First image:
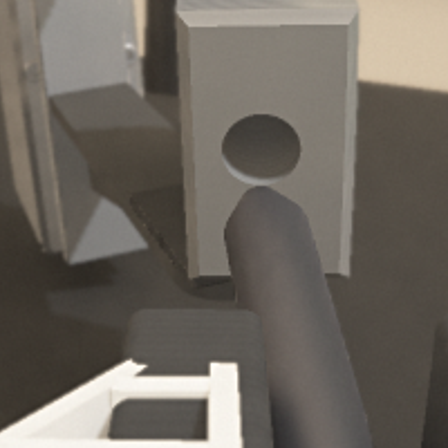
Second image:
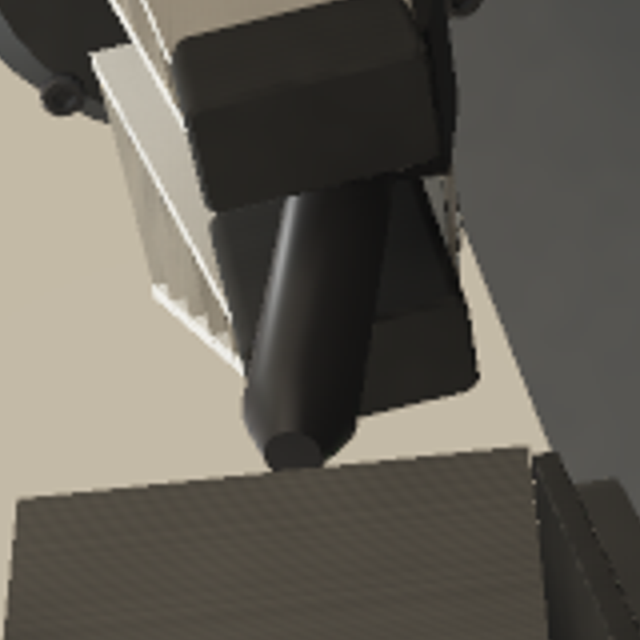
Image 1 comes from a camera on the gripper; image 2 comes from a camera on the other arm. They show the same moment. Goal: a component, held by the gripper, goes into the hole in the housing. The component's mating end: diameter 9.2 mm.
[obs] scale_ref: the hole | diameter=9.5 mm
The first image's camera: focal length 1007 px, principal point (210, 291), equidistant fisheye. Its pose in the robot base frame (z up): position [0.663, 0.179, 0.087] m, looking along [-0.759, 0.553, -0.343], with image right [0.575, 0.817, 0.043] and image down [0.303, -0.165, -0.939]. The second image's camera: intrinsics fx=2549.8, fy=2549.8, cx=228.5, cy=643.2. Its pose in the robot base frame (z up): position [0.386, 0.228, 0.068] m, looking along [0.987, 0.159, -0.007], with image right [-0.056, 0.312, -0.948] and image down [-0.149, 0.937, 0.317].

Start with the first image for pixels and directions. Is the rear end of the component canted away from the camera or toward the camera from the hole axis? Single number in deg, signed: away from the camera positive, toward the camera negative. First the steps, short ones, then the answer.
If it were straight, the component would be seen about 29° from end-on
It's seen about 36° from end-on
Its rear end leans 36 - 29 = 7° away from the camera, so its tip points toward the camera
Final answer: 7
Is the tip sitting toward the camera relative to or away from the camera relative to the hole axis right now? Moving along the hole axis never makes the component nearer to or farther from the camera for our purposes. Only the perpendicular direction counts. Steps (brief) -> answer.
The first image: tip at (259, 202), hole at (261, 150)
The second image: tip at (292, 455), hole at (274, 555)
Let g be the gap along the axis, d the offset away from the first image's camera, and s the offset to the right in the first image
s ≈ -0.6 mm
In the first image it looks 5.7 mm out along the axis: 0.44 g + 0.9 d = 5.7
In the second image it looks 7.5 mm out along the axis: 0.7 g + 0.06 d - 0.72 s = 7.5
Solving: g = 10.0 mm, d = 1.5 mm
Final answer: Away
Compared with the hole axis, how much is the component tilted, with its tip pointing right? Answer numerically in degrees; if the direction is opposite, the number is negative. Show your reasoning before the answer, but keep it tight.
Tip at (259, 202)
30 mm back along its center line: (306, 396)
If it were straight, that would be at (269, 372)
The difference has a component of 36.0 px right
At about 11.48 px/mm, that's 36.0 / 11.48 = 3.1 mm
Its rear end leans asin(3.1 / 30) = 6° that way, so its tip points left
Final answer: -6
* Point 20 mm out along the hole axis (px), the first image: (267, 237)
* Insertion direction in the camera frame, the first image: [0.01, -0.56, 0.83]
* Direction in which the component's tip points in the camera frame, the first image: [-0.10, -0.64, 0.77]
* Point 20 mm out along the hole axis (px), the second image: (274, 378)
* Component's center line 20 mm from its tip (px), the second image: (318, 311)
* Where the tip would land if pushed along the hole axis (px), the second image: (292, 548)
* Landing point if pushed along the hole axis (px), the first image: (257, 161)
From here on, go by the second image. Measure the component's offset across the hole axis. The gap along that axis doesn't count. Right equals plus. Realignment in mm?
-1.4 mm
